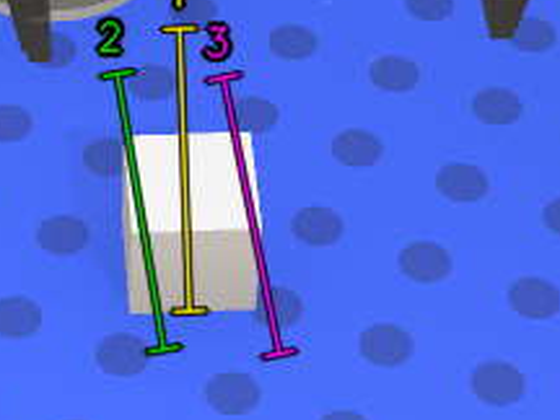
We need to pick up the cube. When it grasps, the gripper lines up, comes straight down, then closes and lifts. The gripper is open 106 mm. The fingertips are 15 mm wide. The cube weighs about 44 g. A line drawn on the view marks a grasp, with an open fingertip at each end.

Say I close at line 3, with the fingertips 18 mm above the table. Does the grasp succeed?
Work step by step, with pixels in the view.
Open fingertips: (223, 77) and (279, 354)
Way in: clear.
The fingers overlap it by 18 mm from their tips.
Width at the pads: 36 mm
Once gripped, the pads press on it head-on.
Weight: about 44 g
Center of mass: (189, 222), 16 mm horizontally from the middle of where it's gripped
The pads can hold that.
Answer: Yes.
